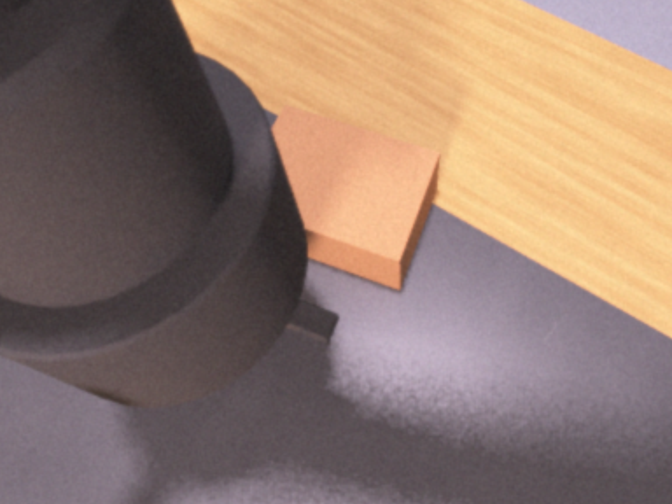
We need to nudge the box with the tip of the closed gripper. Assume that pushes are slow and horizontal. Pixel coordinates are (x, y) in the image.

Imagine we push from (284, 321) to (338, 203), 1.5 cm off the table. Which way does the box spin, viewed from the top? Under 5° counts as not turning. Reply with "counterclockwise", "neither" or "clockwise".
neither
